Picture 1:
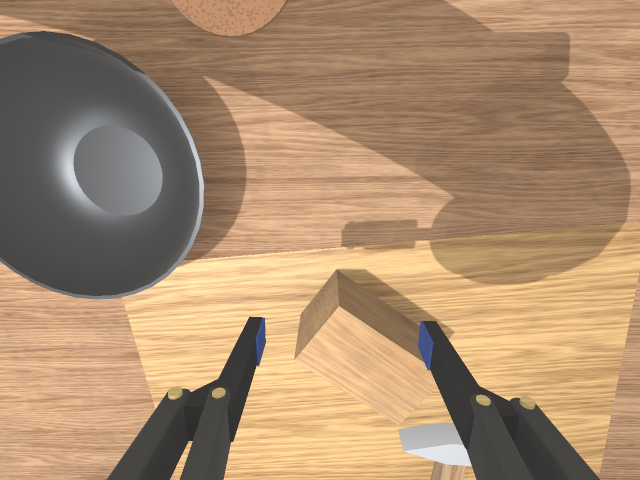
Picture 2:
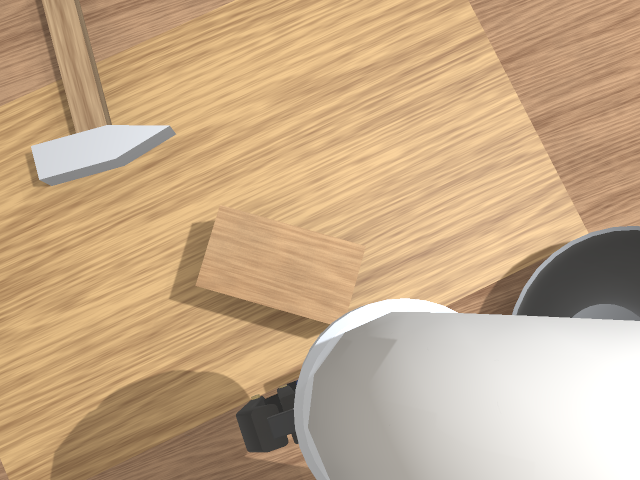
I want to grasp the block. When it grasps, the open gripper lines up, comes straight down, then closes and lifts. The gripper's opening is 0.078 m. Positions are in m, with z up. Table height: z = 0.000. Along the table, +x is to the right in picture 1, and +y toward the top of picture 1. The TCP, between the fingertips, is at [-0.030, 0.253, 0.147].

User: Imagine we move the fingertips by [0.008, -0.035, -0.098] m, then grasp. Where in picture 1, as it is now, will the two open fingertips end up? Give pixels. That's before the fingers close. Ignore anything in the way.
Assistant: [298, 301] and [394, 303]

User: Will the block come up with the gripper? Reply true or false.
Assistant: false

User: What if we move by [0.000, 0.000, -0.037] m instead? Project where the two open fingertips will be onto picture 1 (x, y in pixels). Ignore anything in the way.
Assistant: [275, 296] and [403, 299]

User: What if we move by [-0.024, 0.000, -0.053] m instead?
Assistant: [242, 285] and [361, 288]
